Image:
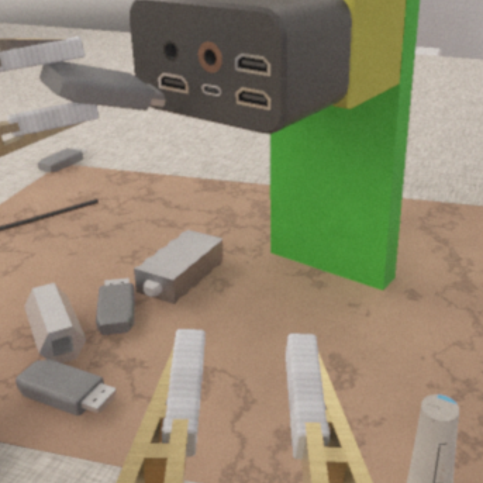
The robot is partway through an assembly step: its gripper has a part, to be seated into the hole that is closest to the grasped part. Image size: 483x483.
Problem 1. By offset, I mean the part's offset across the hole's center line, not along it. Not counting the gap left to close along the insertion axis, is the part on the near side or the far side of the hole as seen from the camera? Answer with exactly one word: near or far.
near
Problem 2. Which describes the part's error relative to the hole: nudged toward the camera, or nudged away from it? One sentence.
It's nudged toward the camera.
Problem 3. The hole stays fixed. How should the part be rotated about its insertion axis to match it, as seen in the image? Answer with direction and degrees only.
counterclockwise 16 degrees
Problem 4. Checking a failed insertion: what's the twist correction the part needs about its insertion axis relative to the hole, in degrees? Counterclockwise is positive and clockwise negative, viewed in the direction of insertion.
16°
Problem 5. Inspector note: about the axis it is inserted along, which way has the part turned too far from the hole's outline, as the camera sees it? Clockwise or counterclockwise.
clockwise
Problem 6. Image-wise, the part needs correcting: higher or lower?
Higher
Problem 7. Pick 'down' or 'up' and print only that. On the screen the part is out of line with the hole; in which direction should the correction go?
up
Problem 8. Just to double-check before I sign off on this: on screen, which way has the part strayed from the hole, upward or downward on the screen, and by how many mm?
Downward, 2.5 mm
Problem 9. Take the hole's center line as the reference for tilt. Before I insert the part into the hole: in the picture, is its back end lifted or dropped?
Lifted
